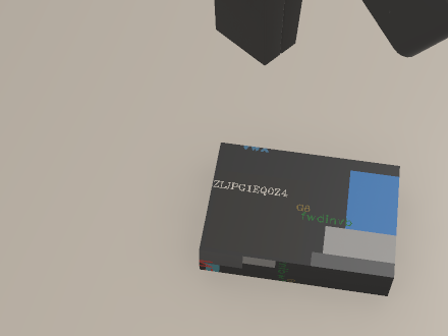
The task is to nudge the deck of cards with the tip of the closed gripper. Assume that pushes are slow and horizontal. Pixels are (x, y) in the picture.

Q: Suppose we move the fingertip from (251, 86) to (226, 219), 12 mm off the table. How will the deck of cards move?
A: It slides, and turns counterclockwise by about 45° (seen from above).
